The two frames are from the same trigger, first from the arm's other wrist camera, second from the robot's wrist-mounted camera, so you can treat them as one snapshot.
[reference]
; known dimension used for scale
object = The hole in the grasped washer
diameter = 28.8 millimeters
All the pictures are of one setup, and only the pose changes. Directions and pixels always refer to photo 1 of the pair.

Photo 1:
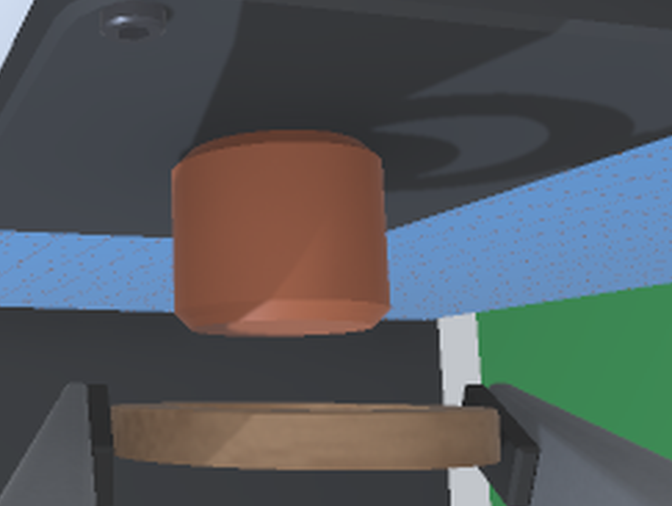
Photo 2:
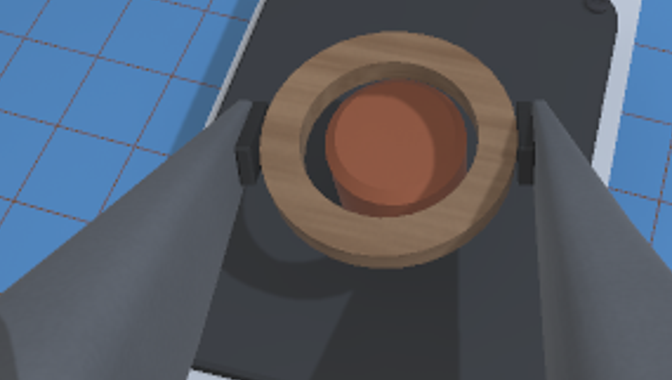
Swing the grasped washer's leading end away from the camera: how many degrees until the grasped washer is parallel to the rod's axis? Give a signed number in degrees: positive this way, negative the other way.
2
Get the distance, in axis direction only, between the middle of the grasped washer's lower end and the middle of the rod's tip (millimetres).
9.4

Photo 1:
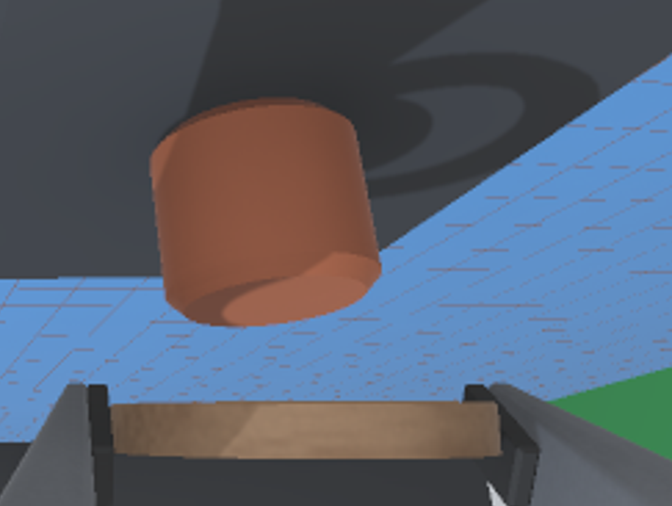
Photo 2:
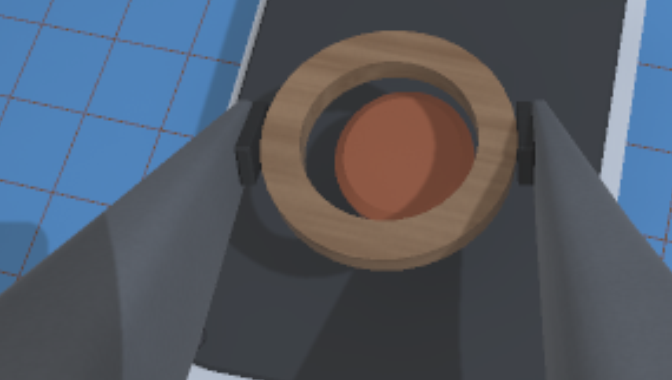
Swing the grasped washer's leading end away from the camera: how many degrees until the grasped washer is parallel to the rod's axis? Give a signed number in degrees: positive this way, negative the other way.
8
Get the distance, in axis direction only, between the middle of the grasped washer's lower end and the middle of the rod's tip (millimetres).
12.7

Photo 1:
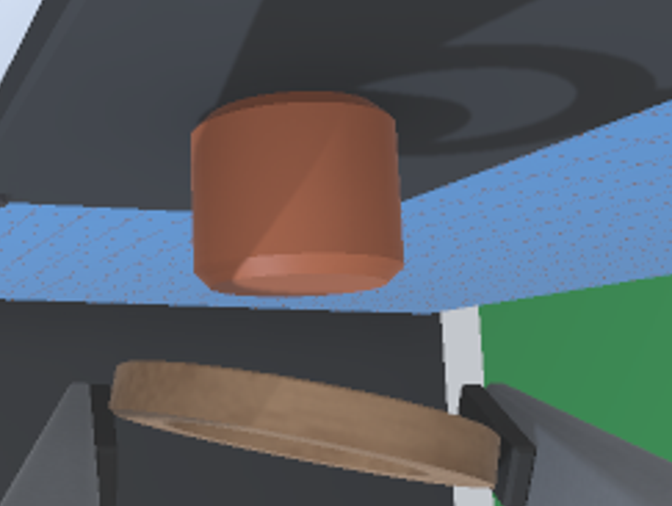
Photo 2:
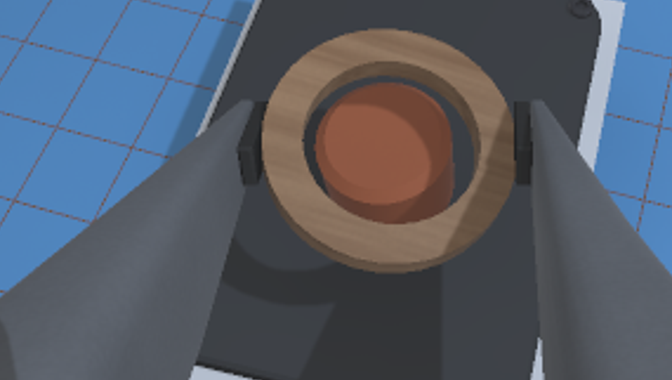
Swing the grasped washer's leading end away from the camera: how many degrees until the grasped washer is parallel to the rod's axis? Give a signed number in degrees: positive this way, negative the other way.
-5
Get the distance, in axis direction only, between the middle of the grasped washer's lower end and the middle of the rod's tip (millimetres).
14.4

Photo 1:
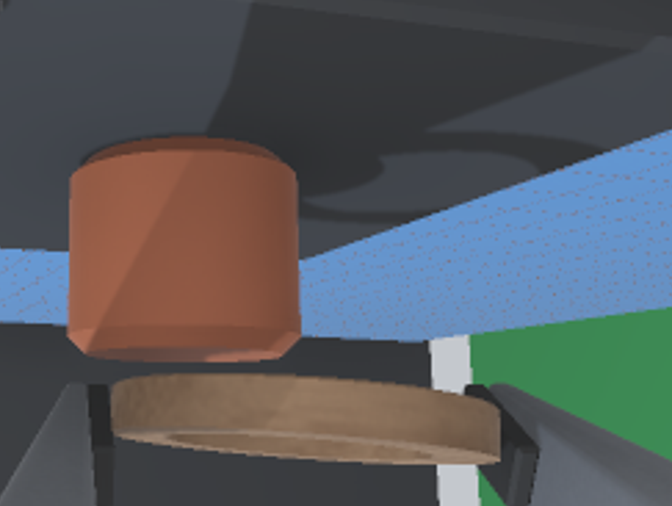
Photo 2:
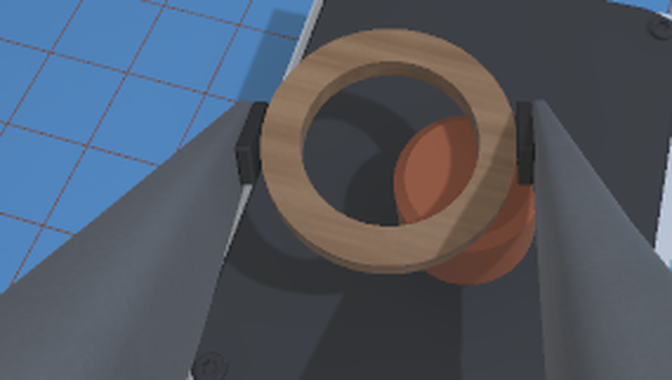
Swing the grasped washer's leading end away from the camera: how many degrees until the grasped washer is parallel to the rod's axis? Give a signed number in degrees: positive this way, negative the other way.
-4
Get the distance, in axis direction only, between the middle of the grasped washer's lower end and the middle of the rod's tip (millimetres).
4.6

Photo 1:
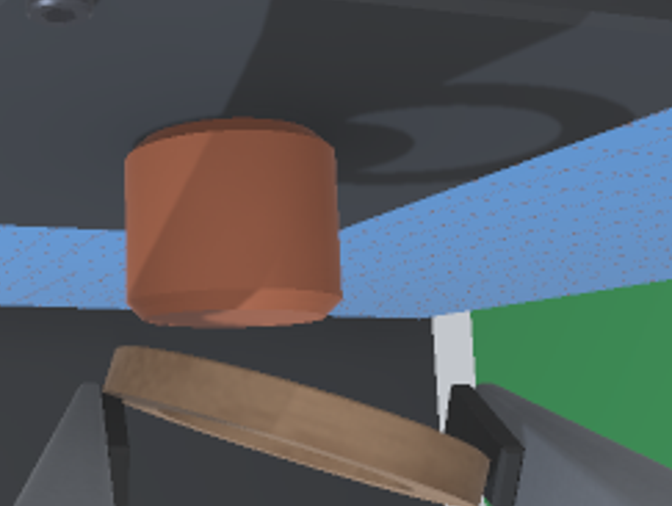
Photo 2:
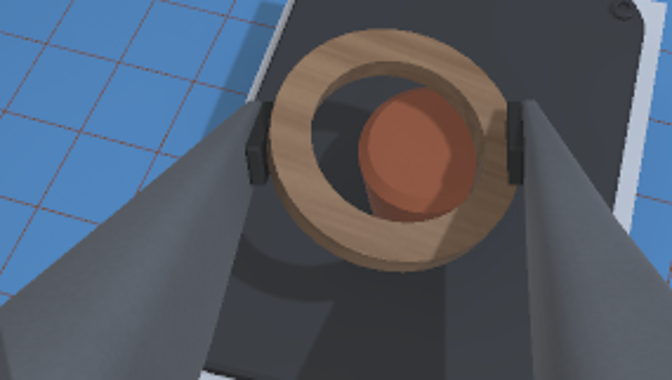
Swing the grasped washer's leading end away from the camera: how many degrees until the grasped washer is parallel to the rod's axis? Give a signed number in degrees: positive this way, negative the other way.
-4
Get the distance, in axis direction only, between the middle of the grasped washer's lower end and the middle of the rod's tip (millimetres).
10.2

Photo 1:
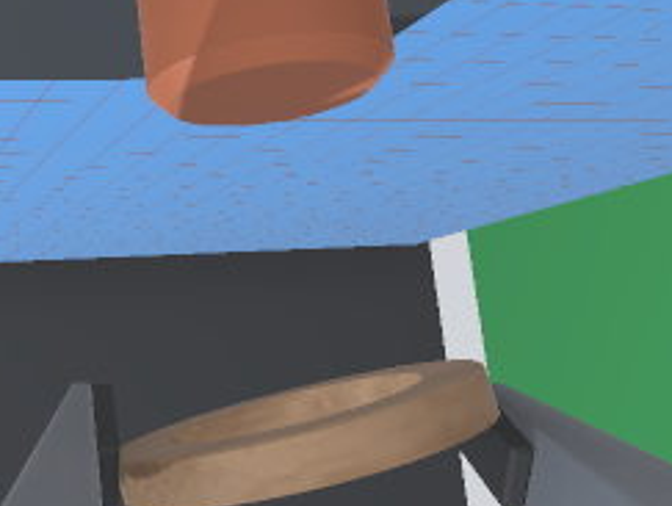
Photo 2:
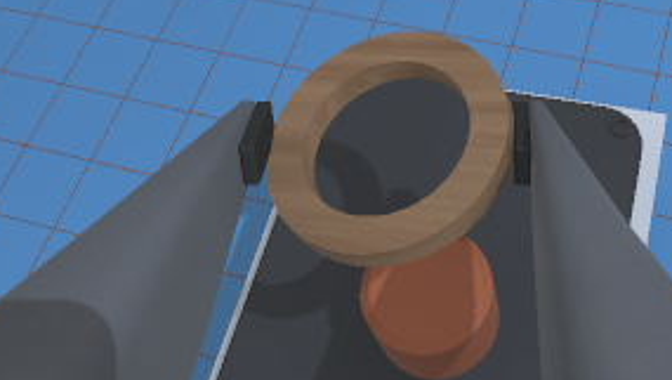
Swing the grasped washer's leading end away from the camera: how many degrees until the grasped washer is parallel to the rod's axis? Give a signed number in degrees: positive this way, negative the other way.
5
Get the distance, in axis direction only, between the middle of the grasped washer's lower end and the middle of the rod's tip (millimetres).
32.4
